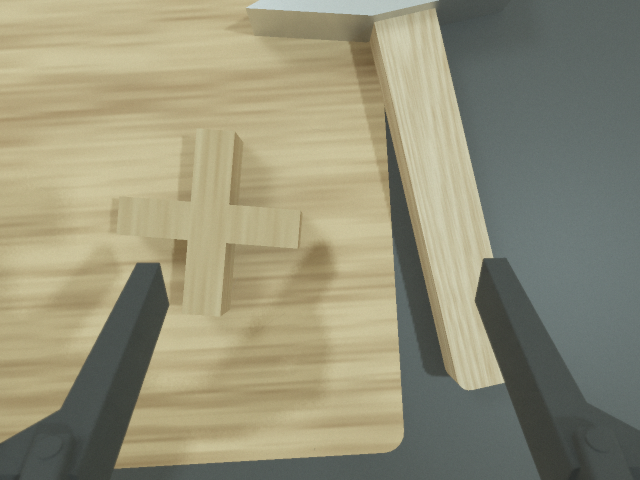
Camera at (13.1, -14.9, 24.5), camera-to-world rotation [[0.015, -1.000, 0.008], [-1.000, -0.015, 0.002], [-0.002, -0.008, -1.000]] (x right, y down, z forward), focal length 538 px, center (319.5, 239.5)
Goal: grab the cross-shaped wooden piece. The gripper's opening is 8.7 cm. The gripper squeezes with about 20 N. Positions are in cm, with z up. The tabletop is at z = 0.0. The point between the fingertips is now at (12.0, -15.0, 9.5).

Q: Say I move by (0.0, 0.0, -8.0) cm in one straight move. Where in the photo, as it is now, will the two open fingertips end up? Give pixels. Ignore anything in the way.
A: (219, 270) and (423, 267)

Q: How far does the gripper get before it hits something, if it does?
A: About 6.8 cm
